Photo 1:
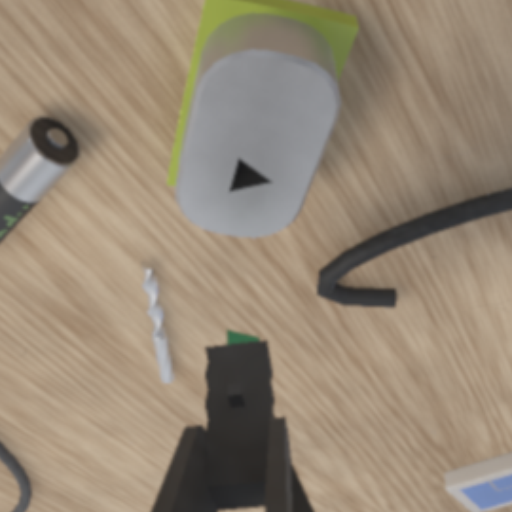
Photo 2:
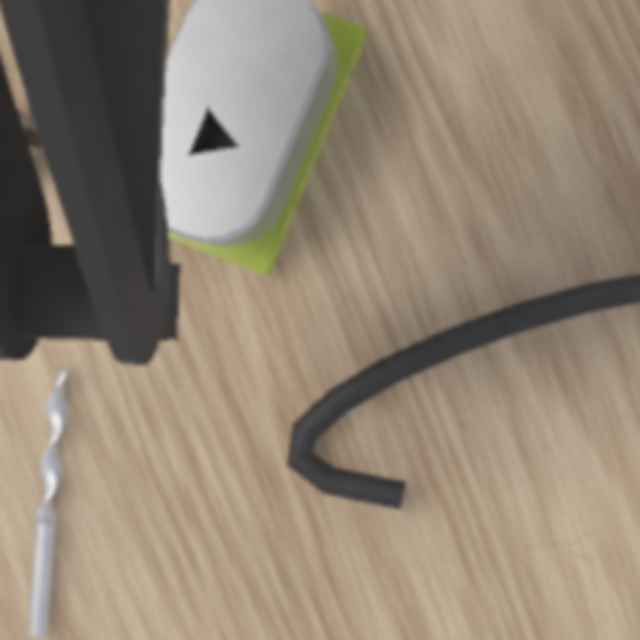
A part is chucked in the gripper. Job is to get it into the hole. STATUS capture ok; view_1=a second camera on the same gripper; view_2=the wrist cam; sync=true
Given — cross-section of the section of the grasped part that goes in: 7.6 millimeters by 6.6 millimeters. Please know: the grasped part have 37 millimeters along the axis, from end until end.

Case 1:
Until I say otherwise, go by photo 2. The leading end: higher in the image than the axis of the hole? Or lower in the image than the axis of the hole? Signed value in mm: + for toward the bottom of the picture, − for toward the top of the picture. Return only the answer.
28
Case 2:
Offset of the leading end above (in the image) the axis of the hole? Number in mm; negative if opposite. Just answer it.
-28
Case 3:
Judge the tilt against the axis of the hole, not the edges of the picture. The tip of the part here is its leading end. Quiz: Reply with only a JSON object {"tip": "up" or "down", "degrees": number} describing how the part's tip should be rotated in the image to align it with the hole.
{"tip": "up", "degrees": 2}
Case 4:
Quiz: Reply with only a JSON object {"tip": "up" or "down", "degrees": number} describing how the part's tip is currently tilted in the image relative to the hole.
{"tip": "down", "degrees": 2}
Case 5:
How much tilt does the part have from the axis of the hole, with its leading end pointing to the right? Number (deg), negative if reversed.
-3
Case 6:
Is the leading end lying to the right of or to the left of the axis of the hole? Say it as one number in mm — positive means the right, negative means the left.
-6
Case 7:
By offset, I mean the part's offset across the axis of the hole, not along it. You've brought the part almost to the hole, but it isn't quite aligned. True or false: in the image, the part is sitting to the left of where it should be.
True
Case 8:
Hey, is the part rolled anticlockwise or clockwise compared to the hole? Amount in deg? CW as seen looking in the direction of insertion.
Anticlockwise, 20 degrees
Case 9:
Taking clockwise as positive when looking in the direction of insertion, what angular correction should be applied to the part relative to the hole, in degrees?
20°
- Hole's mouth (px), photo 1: [246, 177]
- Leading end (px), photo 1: [239, 338]
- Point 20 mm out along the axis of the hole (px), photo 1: [245, 249]
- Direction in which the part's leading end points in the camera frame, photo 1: [-0.05, -0.81, 0.59]
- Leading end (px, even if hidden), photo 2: [145, 302]
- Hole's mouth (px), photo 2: [211, 136]
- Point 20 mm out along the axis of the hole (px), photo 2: [182, 115]
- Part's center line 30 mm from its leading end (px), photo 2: [88, 293]
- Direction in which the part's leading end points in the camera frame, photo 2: [0.02, -0.01, 1.00]
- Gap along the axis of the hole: 19 mm
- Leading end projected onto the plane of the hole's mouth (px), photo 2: [176, 301]
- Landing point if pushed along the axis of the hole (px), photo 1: [240, 272]
